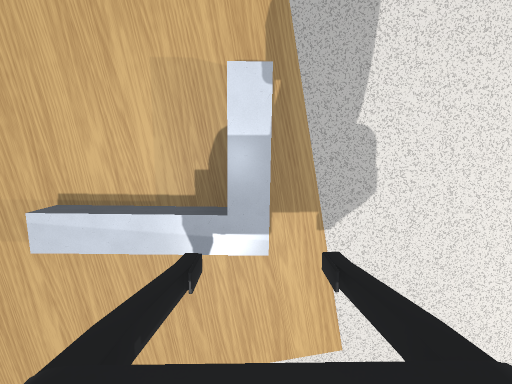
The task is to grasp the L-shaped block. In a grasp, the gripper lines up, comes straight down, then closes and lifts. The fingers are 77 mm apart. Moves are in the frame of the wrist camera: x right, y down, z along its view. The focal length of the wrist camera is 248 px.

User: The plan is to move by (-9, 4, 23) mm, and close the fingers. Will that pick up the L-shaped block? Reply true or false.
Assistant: false

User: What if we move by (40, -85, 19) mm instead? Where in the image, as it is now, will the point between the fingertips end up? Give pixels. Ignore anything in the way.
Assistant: (317, 135)

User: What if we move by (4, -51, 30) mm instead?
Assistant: (266, 183)

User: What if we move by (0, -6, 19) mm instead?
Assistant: (261, 246)

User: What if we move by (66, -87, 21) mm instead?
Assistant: (351, 133)

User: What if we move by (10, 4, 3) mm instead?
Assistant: (277, 266)

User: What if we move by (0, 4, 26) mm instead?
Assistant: (261, 256)
